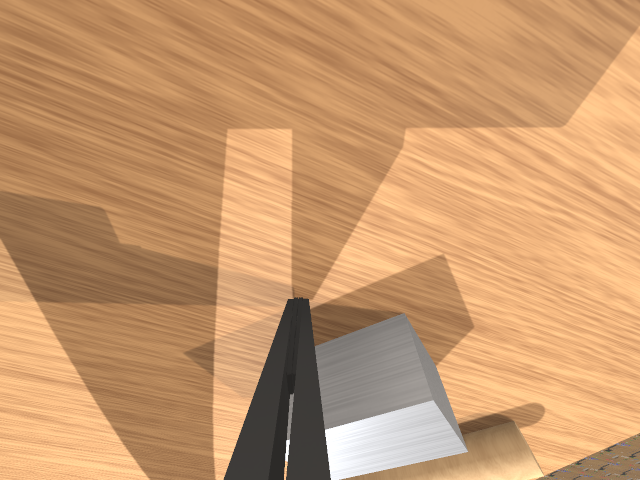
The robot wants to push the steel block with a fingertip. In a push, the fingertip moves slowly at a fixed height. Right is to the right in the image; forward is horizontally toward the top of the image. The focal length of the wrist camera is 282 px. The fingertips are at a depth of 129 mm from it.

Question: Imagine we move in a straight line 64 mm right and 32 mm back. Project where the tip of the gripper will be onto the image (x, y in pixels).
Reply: (423, 350)

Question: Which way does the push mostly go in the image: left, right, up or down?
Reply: right

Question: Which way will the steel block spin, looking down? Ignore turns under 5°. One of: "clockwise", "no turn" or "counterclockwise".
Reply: clockwise
